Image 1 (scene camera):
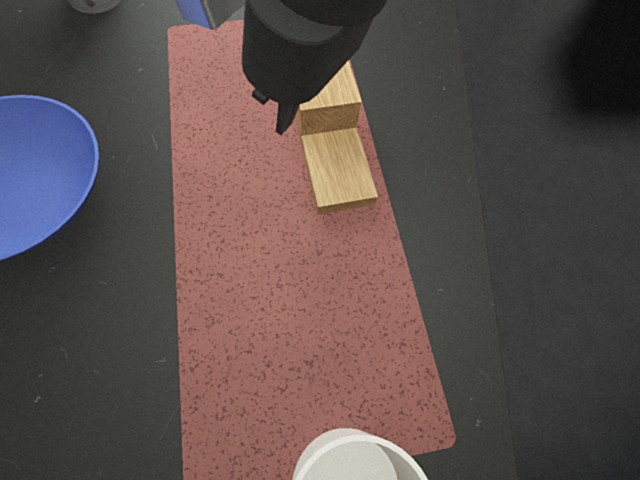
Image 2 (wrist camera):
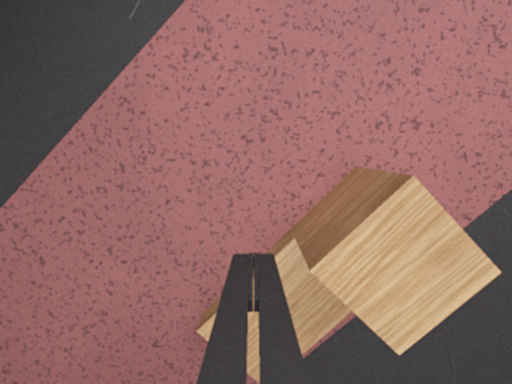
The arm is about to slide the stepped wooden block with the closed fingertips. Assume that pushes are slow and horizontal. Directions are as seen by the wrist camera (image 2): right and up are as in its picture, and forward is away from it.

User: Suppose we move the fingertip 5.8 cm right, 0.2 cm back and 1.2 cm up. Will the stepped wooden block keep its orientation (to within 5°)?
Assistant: No

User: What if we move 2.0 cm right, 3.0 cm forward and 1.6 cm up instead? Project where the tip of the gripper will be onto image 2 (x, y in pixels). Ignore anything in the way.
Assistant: (289, 214)
